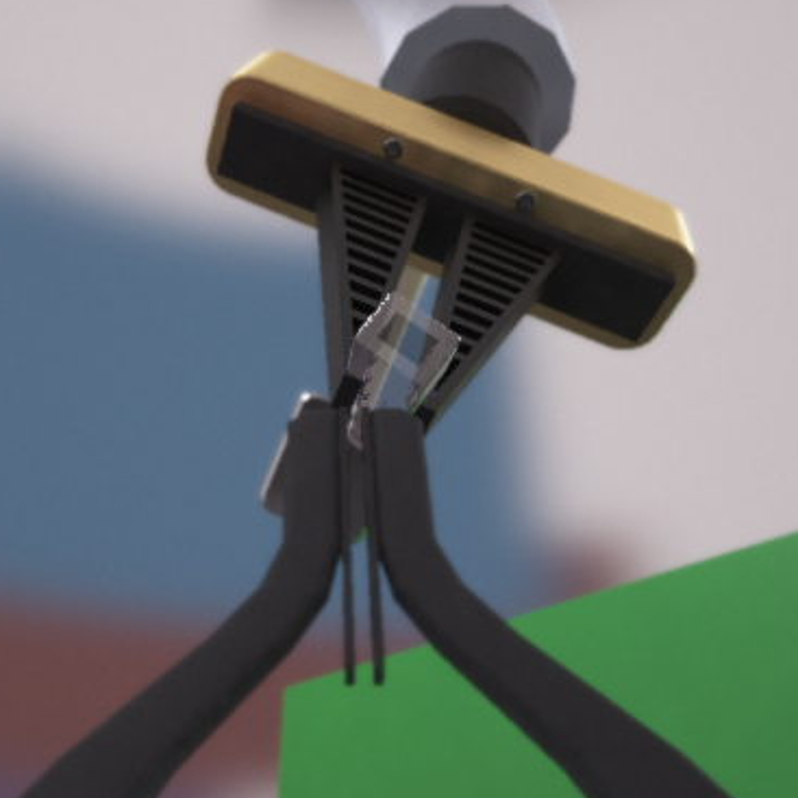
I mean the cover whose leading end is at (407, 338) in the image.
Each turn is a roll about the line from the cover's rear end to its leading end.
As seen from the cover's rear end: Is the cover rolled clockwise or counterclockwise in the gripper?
counterclockwise
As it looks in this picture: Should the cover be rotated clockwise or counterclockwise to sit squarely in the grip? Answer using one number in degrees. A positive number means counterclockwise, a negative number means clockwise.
16.0
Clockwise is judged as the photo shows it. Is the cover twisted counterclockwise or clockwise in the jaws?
clockwise
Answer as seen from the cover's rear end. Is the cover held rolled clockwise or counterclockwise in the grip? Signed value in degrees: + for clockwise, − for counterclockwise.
-16.0
